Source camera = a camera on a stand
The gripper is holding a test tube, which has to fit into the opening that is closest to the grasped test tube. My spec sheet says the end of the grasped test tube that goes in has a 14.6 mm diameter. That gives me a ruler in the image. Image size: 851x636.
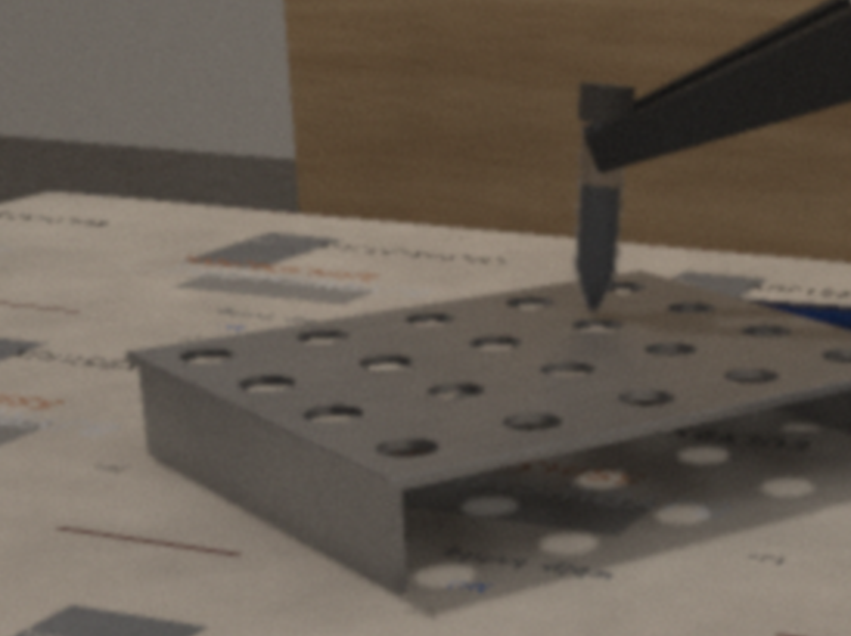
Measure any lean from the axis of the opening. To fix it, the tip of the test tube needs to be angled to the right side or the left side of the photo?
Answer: It needs to be angled to the right side.
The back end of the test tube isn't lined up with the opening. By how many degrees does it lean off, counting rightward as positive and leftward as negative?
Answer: +5°
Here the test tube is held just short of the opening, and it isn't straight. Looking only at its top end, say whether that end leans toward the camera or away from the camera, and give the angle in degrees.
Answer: Away from the camera, 5°
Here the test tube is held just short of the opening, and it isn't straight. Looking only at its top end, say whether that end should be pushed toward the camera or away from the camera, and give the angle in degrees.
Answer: Toward the camera, 5°
